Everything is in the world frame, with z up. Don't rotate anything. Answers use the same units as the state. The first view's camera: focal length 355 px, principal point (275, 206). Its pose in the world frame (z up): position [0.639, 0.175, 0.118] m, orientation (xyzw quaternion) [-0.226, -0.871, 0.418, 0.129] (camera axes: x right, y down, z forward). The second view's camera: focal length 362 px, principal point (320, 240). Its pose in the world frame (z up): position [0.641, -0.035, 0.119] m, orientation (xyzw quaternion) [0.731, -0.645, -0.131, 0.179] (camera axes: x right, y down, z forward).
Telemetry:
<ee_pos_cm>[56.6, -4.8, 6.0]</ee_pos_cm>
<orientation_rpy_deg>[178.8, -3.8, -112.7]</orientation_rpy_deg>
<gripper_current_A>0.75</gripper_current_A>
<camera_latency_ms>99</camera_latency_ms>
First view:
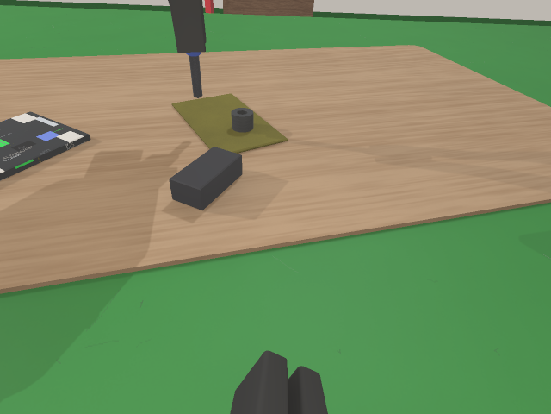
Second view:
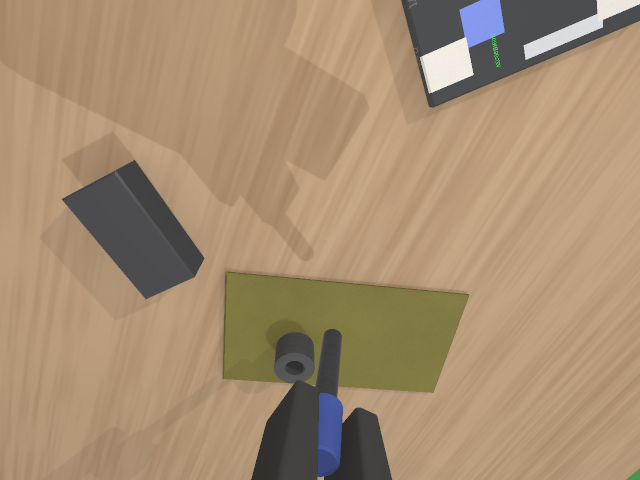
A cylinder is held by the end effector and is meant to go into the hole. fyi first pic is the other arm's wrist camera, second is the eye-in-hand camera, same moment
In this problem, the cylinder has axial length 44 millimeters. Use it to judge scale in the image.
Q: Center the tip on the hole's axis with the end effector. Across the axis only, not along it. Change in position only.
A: [-2.8, 1.0, 0.0]
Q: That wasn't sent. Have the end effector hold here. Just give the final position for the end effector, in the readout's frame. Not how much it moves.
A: [56.6, -4.8, 6.0]
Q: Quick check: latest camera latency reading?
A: 99 ms
